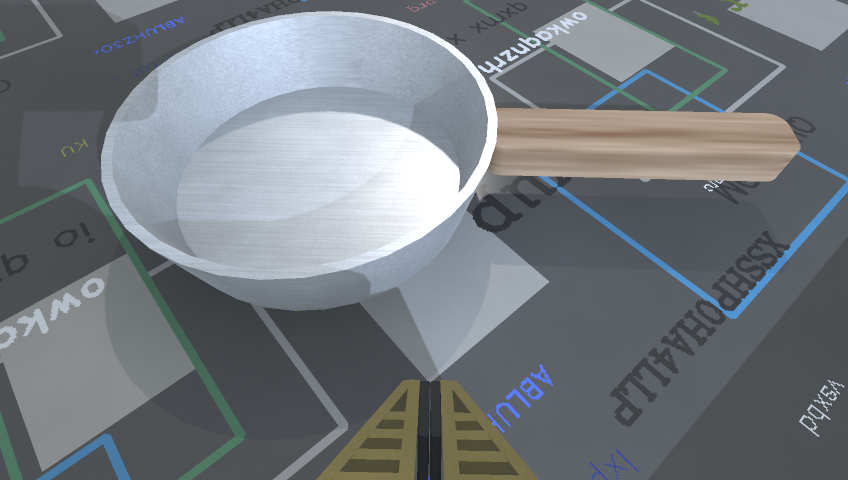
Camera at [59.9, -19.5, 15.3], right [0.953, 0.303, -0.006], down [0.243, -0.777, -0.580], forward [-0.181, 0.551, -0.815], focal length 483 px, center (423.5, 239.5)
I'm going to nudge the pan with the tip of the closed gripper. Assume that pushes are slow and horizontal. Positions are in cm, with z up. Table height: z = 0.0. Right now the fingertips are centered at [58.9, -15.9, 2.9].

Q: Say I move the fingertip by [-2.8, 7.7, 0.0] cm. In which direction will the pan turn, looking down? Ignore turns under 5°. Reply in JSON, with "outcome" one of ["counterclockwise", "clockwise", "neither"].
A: {"outcome": "counterclockwise"}

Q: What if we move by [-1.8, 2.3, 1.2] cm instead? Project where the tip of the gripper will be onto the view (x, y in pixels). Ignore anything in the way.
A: [389, 284]

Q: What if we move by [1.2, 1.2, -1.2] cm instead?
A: [483, 387]

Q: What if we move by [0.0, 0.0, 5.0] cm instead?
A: [431, 311]

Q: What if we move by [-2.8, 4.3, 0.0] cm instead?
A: [386, 243]

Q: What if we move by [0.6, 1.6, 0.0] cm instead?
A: [467, 349]
